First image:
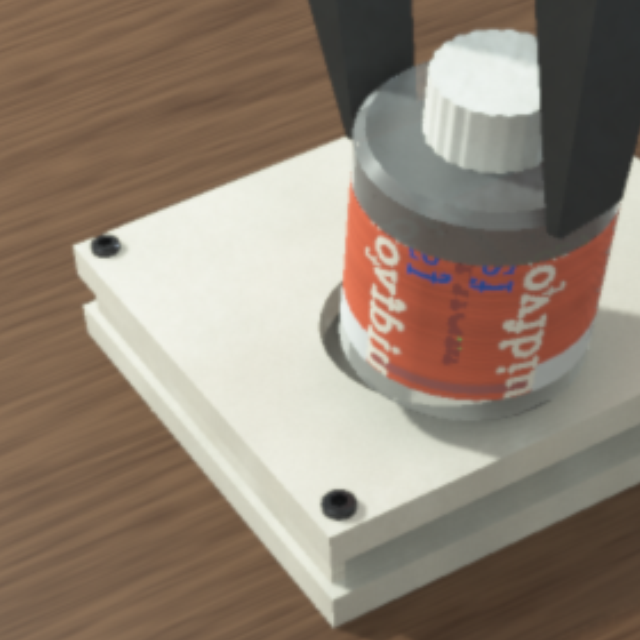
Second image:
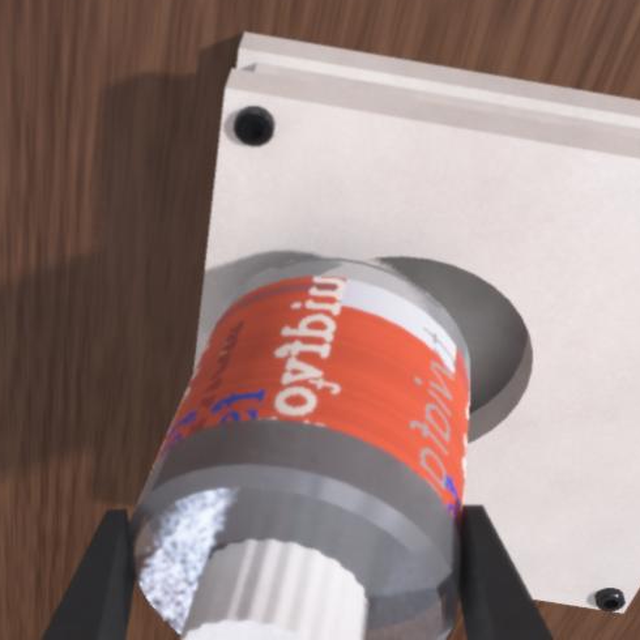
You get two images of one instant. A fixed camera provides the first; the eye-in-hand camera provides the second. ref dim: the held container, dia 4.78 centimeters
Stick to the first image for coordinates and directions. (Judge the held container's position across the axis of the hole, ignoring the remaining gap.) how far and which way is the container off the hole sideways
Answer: 3 mm right
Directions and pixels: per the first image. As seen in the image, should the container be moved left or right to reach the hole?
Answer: Left
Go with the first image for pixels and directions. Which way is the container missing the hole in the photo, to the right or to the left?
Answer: It's missing it to the right.
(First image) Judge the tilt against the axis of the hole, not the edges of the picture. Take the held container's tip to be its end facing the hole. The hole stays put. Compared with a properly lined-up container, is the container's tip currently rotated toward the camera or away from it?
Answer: The tip is rotated 5.0° away from the camera.
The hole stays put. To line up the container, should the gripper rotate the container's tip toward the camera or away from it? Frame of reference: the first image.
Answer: Rotate the tip 5.0° toward the camera.
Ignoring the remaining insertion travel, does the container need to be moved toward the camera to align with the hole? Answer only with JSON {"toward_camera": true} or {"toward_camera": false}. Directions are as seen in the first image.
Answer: {"toward_camera": false}
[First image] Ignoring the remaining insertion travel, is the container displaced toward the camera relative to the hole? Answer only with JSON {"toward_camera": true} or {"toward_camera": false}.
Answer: {"toward_camera": true}
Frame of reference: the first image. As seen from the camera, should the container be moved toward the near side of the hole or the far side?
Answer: far
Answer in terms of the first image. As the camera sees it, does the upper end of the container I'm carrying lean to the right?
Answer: Yes
